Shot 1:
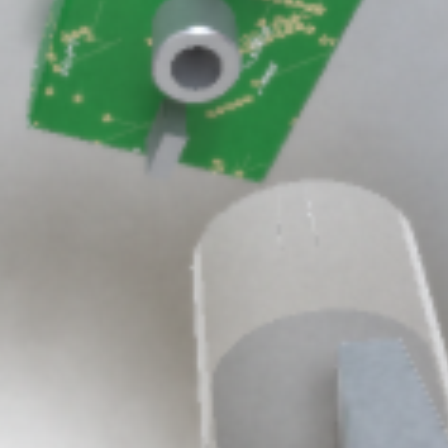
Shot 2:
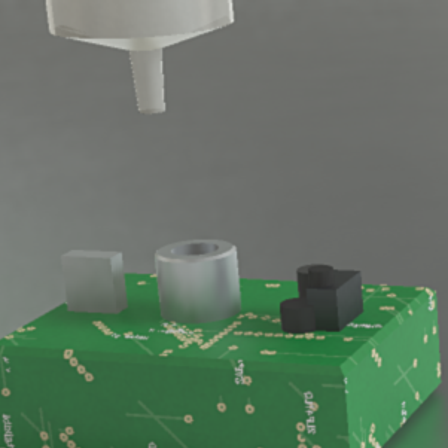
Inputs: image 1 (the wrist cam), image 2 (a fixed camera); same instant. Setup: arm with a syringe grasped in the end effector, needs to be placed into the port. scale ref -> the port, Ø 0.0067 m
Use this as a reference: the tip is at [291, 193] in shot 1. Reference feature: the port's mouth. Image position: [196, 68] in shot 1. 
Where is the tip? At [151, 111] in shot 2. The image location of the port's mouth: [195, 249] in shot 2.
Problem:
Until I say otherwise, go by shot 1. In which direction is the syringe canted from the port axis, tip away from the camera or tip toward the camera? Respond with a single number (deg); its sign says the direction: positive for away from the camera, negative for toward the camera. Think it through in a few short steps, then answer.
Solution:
Tip at [291, 193]
30 mm back along its center line: [325, 405]
If it were straight, that would be at [325, 405]
The difference has a component of 0.0 px away from the camera
At about 6.33 px/mm, that's 0.0 / 6.33 = 0.0 mm
Its tail end leans asin(0.0 / 30) = 0° that way
Answer: 0

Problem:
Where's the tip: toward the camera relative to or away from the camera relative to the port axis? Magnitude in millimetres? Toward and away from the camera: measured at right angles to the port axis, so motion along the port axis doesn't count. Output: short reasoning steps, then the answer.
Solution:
Shot 1: tip at [291, 193], port at [196, 68]
Shot 2: tip at [151, 111], port at [195, 249]
Let g be the gap along the axis, d the offset away from shot 1's camera, and s the offset to the right in shot 1
s ≈ 9.5 mm
In shot 1 it looks 15.0 mm out along the axis: 0.57 g + 0.82 d - 0.05 s = 15.0
In shot 2 it looks 18.6 mm out along the axis: 0.97 g - 0.25 s = 18.6
Solving: g = 21.6 mm, d = 3.8 mm
Answer: 3.8 mm away

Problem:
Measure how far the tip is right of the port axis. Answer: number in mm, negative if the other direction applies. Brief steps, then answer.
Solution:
Tip at [291, 193], port at [196, 68]
Gap along the axis ≈ 21.7 mm
Pushed straight in, it lands at [273, 82]
Its miss has a component of 74.5 px right
Scale that way ≈ 7.87 px/mm
Offset = 74.5 / 7.87 = 9.5 mm
Answer: 9.5
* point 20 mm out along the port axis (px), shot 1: [204, 169]
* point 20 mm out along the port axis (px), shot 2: [180, 109]
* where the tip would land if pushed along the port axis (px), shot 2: [168, 269]
